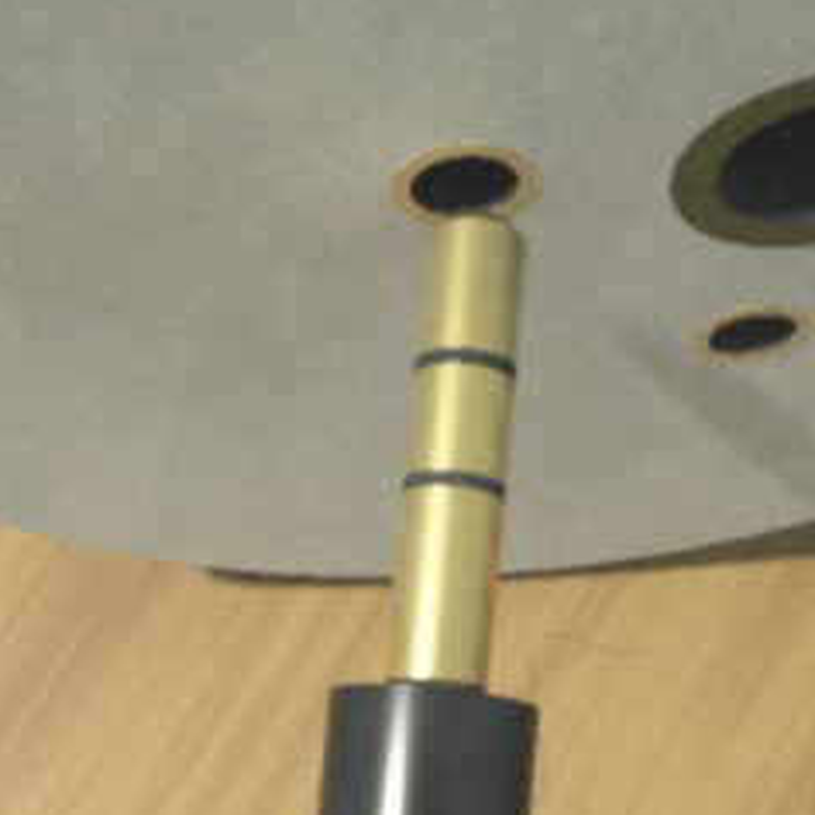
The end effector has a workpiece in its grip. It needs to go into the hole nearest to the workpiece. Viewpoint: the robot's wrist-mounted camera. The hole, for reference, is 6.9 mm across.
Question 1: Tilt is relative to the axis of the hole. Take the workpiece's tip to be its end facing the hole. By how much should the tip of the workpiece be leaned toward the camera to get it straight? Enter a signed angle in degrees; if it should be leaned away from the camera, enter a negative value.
-5°

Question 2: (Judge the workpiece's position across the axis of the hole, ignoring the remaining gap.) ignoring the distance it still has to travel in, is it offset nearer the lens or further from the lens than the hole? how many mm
further from the lens, 0.8 mm

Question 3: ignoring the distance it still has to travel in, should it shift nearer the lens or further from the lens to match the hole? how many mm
nearer the lens, 0.8 mm

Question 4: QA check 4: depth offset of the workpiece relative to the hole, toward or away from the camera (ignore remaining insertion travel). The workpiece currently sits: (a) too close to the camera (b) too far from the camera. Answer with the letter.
b

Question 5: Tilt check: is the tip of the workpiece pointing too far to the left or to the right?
right

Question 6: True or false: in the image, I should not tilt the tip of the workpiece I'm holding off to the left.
False

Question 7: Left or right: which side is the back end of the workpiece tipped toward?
Left

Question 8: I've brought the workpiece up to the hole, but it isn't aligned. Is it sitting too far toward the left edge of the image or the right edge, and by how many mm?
The right edge, 0.7 mm

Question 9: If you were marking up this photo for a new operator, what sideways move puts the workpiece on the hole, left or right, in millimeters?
Left, 0.7 mm

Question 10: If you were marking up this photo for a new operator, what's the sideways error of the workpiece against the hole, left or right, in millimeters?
Right, 0.7 mm
